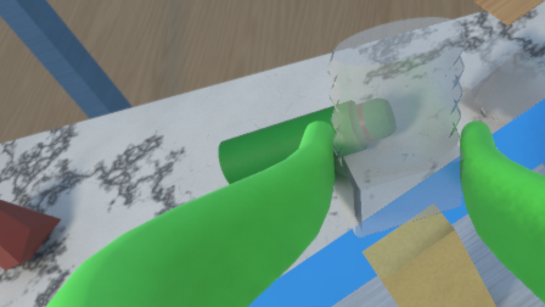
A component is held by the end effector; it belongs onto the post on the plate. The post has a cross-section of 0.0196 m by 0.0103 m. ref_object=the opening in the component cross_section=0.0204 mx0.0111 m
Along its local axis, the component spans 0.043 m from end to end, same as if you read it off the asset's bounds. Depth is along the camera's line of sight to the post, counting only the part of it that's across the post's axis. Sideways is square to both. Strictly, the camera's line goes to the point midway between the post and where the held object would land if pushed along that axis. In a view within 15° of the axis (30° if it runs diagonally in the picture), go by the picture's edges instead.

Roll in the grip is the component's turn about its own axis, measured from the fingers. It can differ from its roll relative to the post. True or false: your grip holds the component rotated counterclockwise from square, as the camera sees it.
True
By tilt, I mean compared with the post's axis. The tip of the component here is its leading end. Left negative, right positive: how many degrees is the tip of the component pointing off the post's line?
-19°
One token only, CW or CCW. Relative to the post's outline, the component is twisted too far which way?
CW
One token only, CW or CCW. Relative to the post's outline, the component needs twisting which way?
CCW
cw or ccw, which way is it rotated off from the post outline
cw
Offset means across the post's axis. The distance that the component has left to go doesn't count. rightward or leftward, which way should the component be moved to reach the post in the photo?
leftward
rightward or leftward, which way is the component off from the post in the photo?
rightward
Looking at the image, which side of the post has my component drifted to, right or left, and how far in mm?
Right, 3 mm
